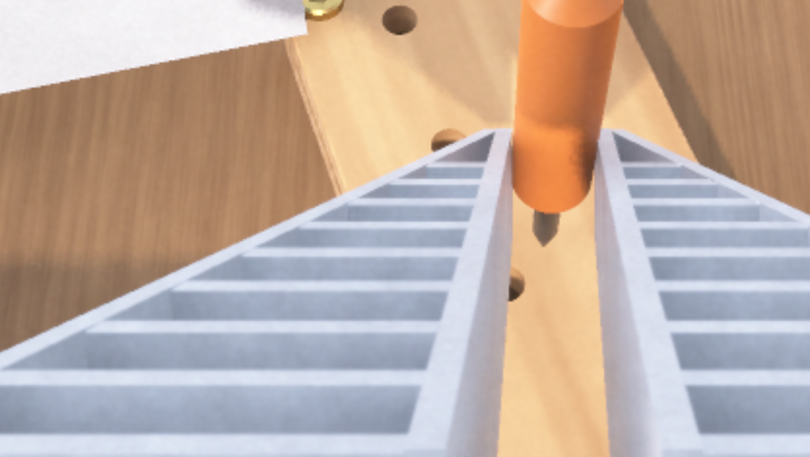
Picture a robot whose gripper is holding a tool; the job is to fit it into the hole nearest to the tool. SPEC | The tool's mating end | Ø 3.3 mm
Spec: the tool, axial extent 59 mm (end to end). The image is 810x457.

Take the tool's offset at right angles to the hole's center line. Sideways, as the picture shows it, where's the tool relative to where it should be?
Too far right
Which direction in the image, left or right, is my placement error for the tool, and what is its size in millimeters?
Right, 4 mm
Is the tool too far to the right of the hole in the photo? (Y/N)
Y
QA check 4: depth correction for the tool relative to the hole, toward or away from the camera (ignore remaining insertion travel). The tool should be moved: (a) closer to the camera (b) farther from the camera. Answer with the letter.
a
